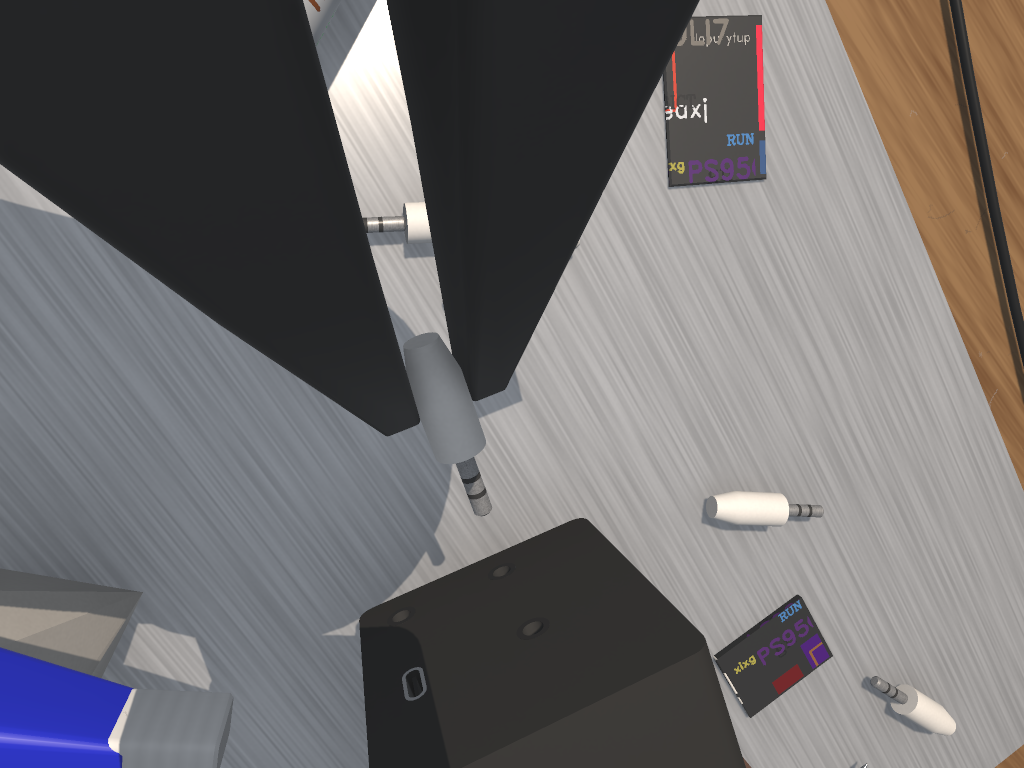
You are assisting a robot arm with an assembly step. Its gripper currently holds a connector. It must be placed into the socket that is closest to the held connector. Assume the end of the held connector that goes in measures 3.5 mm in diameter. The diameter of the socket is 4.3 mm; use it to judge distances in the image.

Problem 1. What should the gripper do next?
Swing the connector's tail end 11.5° further from the camera, pivoting on its leading end. Shift the connector 0.9 mm to the right. Then slide it straight in.
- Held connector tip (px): (483, 512)
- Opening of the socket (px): (533, 628)
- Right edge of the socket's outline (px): (543, 624)
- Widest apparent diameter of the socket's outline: 22 px
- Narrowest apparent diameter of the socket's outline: 12 px
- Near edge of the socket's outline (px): (535, 634)
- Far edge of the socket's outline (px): (530, 622)
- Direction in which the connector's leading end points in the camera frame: [0.28, 0.87, 0.42]
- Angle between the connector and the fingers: 44.4°
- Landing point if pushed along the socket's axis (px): (528, 629)
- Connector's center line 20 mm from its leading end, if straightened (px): (446, 412)
